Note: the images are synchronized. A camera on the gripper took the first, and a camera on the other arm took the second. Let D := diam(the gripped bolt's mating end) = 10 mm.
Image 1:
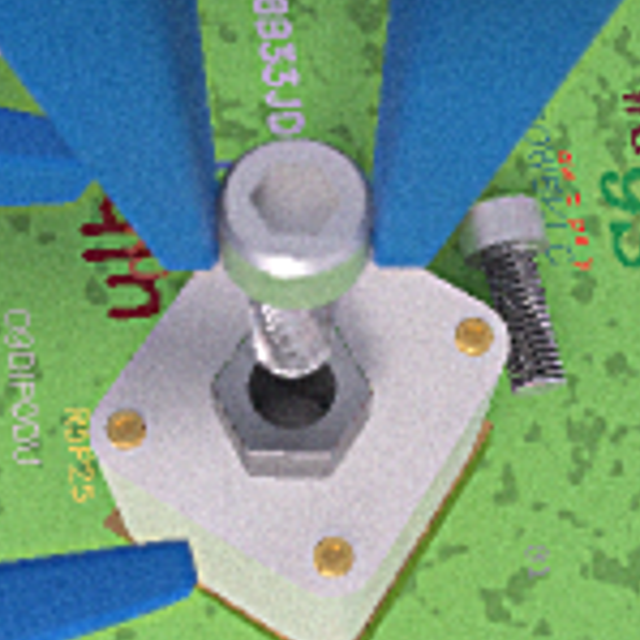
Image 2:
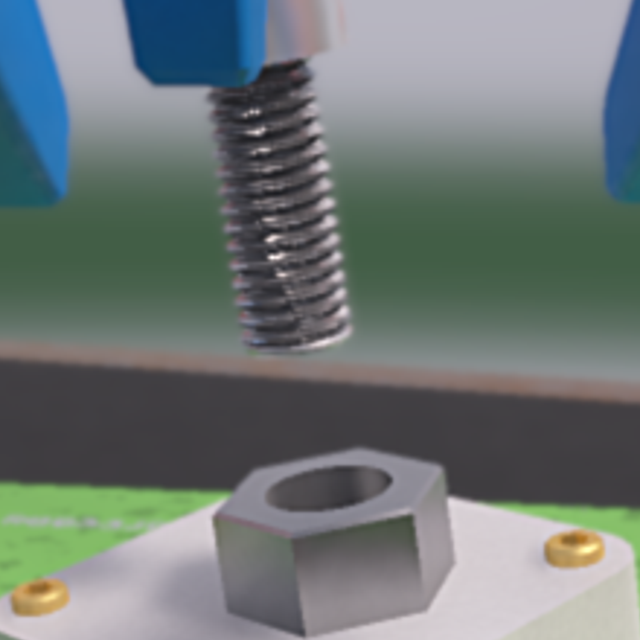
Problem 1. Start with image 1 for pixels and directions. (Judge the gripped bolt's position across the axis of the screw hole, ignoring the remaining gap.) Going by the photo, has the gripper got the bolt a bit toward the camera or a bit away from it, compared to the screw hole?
A bit away from the camera, 0.8 mm.
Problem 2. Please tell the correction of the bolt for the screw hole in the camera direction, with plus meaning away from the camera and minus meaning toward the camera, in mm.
-0.8 mm
